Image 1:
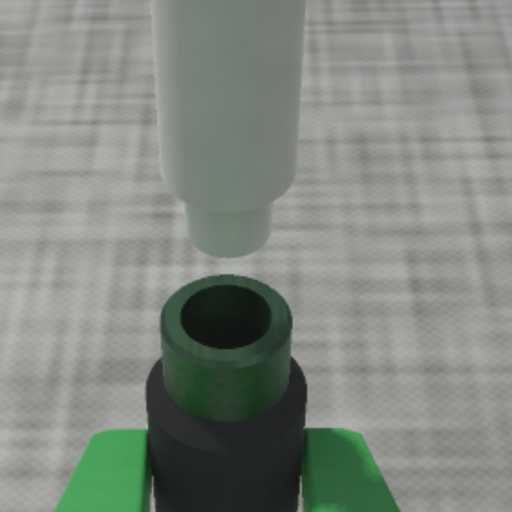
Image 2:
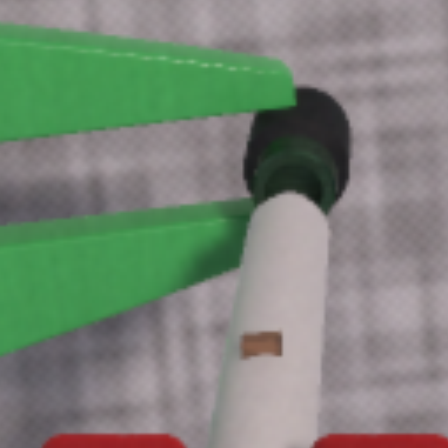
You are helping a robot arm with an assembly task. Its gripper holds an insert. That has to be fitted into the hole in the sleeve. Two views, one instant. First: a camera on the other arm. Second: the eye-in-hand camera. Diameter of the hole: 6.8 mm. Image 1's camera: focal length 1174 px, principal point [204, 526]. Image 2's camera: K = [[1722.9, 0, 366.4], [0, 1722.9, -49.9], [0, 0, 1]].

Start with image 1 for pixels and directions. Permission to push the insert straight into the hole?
Yes. It's lined up and straight, so slide it straight in.
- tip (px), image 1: [228, 230]
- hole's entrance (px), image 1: [226, 316]
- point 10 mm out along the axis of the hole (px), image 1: [225, 206]
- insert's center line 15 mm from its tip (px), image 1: [228, 24]
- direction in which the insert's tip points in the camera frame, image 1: [0.02, 0.59, 0.81]
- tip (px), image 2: [290, 217]
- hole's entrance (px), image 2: [293, 191]
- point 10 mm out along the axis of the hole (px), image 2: [289, 221]
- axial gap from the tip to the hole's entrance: 0.0080 m
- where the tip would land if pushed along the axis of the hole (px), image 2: [293, 193]
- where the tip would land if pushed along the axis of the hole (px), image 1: [228, 316]
